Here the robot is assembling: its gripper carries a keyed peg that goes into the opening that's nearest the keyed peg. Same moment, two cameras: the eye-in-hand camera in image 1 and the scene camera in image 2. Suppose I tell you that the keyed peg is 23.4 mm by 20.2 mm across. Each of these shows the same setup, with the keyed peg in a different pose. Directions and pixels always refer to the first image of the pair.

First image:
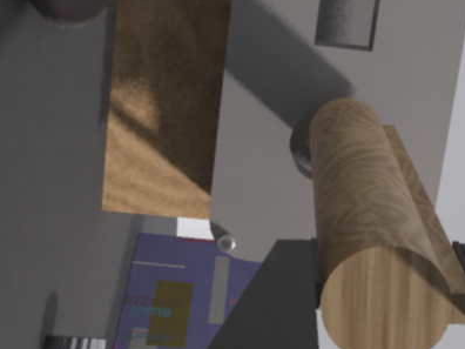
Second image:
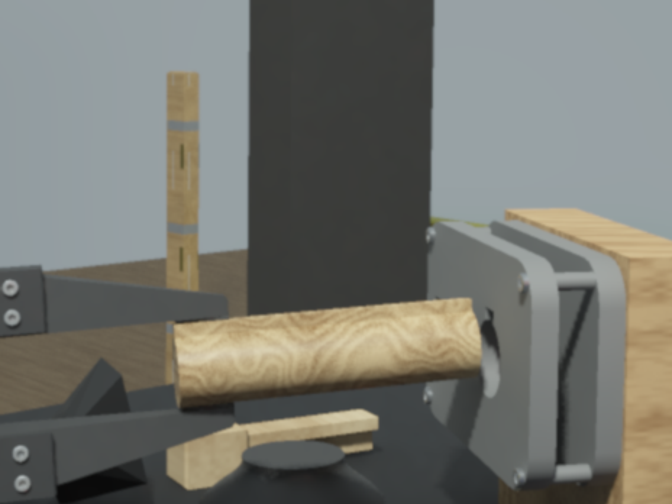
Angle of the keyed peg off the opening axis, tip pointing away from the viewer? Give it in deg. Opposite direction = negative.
2
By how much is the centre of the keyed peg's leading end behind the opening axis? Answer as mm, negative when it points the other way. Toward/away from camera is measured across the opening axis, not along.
-3.4
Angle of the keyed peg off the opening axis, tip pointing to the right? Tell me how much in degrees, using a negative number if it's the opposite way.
3
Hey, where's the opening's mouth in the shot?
[329, 145]
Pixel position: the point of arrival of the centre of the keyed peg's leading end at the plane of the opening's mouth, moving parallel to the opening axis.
[344, 129]

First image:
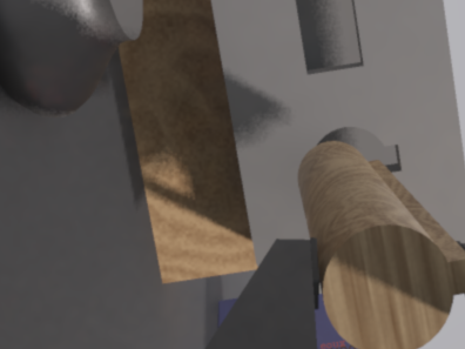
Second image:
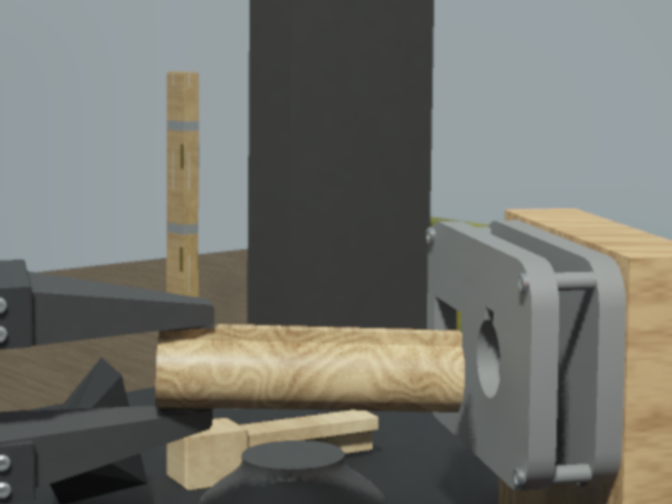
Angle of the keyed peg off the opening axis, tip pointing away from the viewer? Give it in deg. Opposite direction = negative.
6
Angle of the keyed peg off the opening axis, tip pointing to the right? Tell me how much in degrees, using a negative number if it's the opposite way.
-3
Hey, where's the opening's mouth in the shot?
[349, 165]
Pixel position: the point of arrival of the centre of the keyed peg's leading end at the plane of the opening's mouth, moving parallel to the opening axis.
[331, 167]

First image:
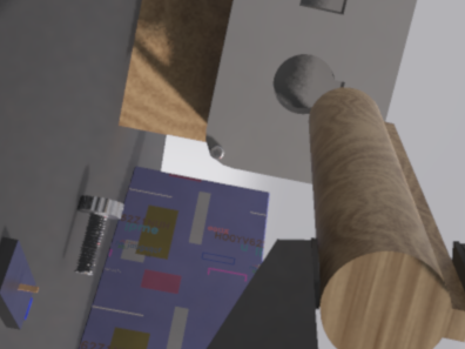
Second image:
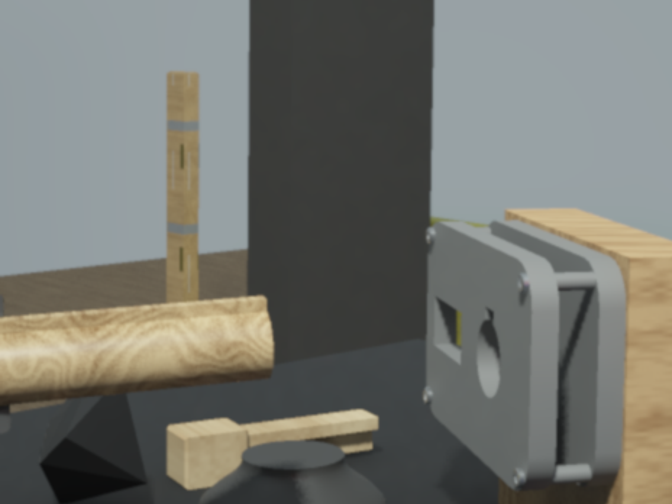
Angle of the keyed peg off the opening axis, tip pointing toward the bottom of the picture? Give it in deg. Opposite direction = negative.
-2
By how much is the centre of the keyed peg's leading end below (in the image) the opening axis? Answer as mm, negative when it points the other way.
-6.0
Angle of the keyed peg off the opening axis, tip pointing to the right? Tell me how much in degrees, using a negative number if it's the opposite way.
3
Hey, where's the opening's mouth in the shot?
[304, 84]
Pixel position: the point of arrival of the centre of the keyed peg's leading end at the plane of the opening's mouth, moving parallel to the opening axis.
[323, 68]

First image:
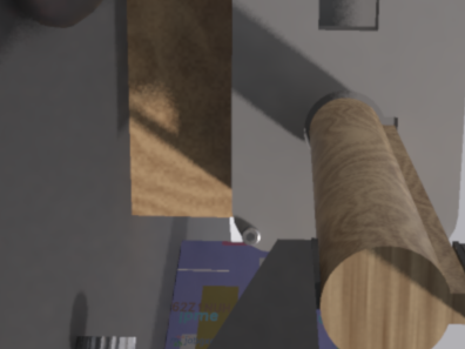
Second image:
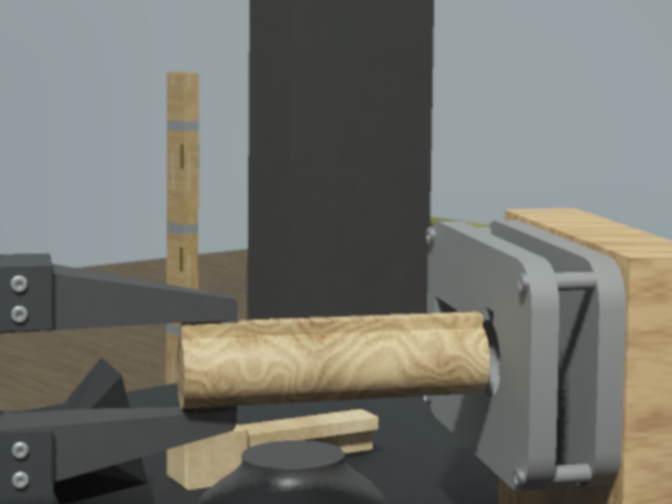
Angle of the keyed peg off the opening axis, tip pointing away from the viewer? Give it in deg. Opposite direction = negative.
0
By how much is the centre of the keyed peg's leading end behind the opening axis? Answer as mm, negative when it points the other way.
0.0
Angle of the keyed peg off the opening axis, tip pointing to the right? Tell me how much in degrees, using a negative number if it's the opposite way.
0
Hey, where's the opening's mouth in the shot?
[345, 130]
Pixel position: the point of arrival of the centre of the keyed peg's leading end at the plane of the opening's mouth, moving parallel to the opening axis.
[345, 130]

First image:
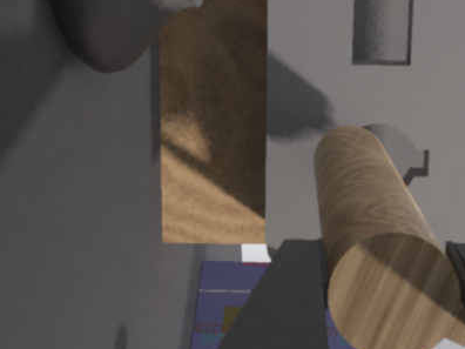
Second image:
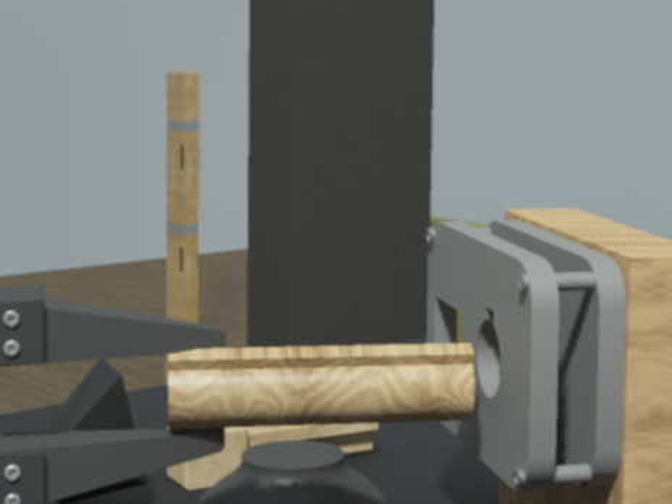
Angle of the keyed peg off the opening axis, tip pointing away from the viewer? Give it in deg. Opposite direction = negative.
6
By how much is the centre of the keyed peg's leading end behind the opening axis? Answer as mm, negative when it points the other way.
-4.5
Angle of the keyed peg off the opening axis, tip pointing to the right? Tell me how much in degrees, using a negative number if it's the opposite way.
-2
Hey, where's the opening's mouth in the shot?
[377, 162]
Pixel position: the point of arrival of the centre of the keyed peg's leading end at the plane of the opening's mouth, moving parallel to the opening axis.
[348, 154]
